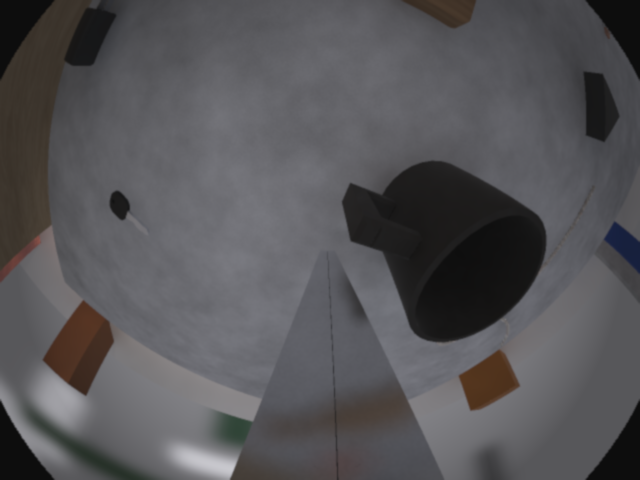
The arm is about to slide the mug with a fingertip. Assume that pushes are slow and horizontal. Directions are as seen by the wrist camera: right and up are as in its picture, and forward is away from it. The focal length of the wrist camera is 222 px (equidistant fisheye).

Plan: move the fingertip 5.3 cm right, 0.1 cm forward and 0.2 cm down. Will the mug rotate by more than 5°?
No.

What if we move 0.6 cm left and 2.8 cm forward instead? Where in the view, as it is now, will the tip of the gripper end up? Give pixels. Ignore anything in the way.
(315, 253)

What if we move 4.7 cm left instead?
(231, 255)

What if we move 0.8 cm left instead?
(310, 255)

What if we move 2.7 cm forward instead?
(325, 253)

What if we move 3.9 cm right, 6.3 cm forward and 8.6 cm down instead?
(370, 352)

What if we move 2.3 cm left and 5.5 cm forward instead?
(293, 250)
